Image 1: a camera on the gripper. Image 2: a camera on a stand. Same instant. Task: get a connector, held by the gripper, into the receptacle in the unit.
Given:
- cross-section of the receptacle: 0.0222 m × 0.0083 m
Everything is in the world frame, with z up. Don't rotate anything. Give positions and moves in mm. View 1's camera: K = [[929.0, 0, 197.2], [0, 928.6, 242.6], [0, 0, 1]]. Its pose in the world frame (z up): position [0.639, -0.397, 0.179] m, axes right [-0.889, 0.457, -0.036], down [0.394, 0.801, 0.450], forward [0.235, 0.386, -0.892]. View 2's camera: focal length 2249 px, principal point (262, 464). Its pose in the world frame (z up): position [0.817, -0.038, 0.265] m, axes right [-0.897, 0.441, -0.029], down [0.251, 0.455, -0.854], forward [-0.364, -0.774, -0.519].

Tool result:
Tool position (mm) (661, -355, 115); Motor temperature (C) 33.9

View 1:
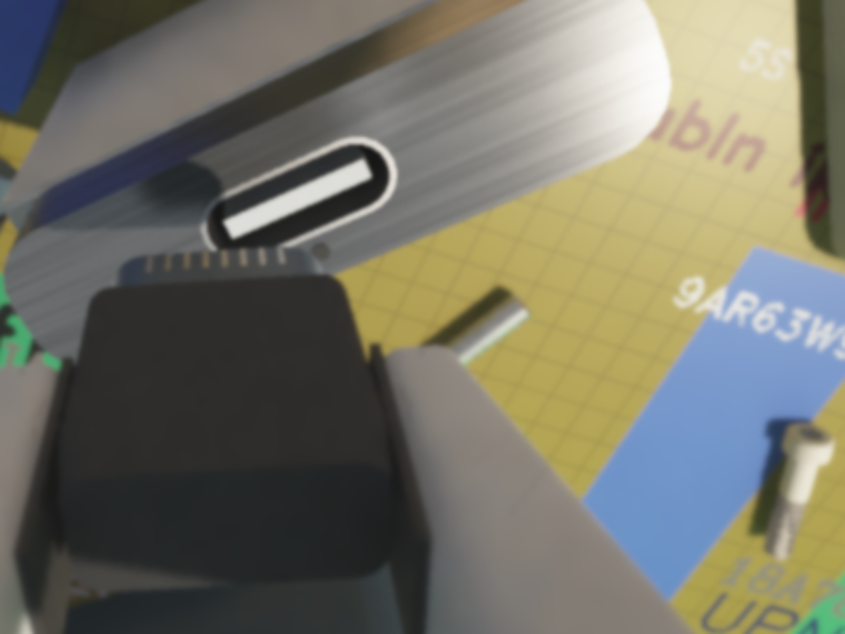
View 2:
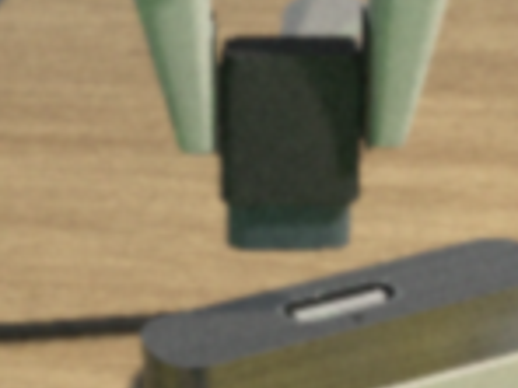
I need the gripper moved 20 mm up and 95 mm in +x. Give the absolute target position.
(756, -355, 135)

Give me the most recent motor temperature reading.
33.9 C
